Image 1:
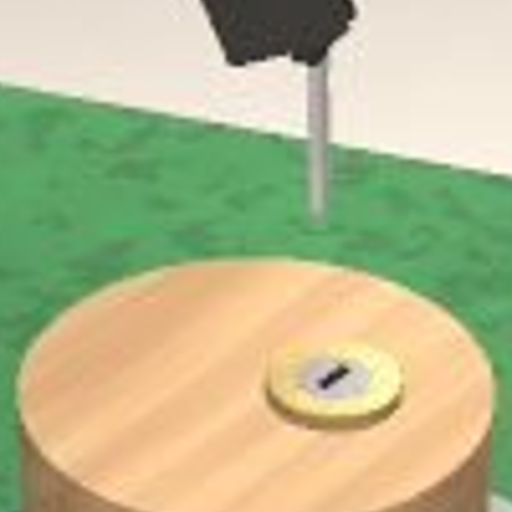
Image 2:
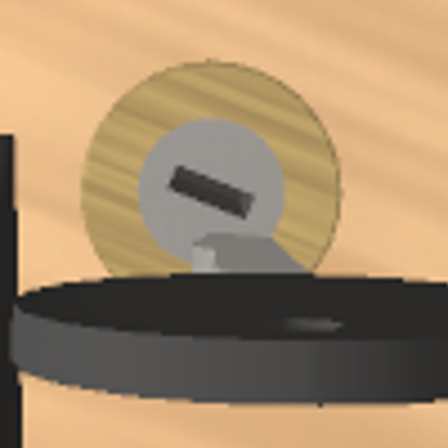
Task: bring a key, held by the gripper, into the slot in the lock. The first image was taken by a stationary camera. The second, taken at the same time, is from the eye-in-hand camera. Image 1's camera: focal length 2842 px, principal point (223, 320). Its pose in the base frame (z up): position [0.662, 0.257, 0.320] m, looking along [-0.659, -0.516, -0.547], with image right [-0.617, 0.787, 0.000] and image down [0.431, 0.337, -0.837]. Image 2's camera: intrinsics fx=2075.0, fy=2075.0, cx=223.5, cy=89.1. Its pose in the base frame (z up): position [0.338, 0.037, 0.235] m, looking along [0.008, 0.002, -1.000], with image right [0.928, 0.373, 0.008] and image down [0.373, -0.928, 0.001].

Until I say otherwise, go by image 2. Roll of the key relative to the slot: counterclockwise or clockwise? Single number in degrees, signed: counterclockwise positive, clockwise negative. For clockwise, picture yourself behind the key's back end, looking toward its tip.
21
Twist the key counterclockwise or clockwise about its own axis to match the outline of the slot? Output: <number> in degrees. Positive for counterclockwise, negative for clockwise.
-21
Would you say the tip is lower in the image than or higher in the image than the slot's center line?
lower
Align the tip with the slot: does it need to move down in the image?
no
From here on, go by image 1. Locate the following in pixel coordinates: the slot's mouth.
(334, 377)
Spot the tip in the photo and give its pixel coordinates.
(322, 215)
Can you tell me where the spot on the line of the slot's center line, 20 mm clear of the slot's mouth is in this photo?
(336, 275)
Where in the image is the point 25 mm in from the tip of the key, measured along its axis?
(319, 83)
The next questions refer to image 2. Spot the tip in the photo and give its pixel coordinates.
(220, 247)
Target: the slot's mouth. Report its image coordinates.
(211, 192)
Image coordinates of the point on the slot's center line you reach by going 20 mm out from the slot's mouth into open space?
(211, 204)
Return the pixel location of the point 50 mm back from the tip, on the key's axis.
(293, 346)
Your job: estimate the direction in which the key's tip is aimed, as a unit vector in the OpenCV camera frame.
[-0.07, -0.02, 1.00]
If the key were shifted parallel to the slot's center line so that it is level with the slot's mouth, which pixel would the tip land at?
(218, 220)
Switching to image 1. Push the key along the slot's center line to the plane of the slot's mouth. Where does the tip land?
(319, 376)
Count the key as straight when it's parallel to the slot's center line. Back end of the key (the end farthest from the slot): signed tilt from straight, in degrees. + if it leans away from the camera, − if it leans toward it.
-3°
